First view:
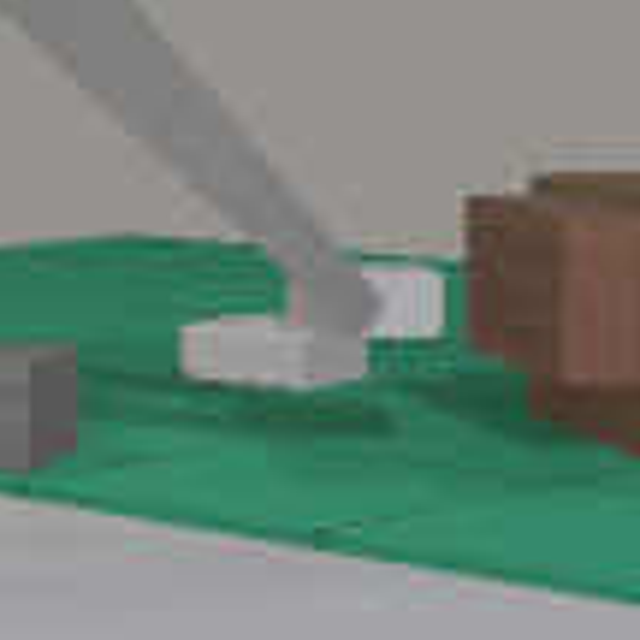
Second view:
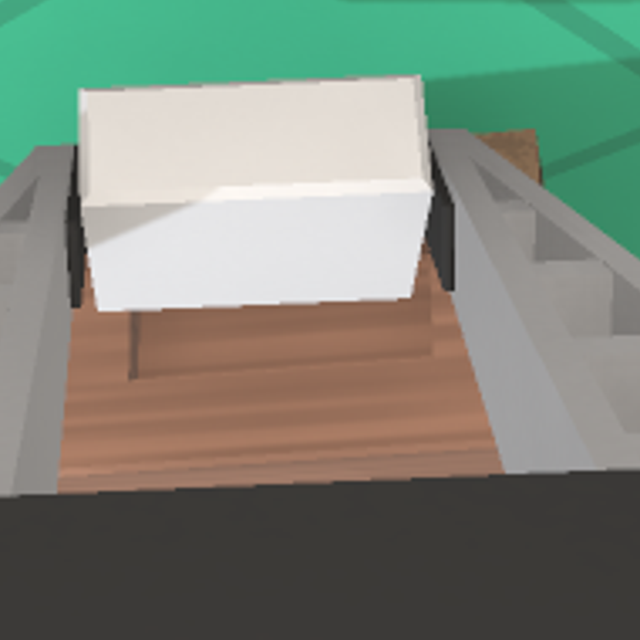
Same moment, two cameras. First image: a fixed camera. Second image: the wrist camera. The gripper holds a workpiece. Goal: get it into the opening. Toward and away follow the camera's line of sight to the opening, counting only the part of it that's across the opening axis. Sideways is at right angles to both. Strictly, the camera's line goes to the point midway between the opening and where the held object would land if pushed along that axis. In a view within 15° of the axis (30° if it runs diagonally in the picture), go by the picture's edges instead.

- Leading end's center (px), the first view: (433, 299)
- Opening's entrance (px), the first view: (507, 296)
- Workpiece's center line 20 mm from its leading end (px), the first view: (305, 300)
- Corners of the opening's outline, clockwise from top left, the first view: (478, 251), (539, 268), (537, 343), (477, 323)
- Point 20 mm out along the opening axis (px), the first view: (385, 301)
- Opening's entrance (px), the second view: (278, 309)
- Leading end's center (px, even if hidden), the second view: (250, 254)
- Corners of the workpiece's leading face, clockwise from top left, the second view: (105, 215), (391, 203), (399, 293), (107, 306)
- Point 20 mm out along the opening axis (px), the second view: (232, 214)
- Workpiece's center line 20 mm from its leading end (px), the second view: (253, 146)
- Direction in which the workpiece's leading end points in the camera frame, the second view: [0.02, 0.42, 0.91]
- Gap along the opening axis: 12.1 mm
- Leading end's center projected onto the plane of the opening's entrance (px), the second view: (277, 309)
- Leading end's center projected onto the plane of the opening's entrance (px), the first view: (507, 297)
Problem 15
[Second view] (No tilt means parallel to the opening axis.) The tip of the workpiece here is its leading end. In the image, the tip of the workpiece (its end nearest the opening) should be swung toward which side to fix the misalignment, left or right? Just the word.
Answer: right
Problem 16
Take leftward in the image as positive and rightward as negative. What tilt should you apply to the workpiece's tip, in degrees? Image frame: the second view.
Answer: -11°
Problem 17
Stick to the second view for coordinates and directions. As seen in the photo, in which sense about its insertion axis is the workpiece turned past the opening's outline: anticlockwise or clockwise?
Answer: anticlockwise
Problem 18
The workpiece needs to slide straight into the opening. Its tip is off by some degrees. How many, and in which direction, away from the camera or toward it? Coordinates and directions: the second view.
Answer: 5 degrees, away from the camera.
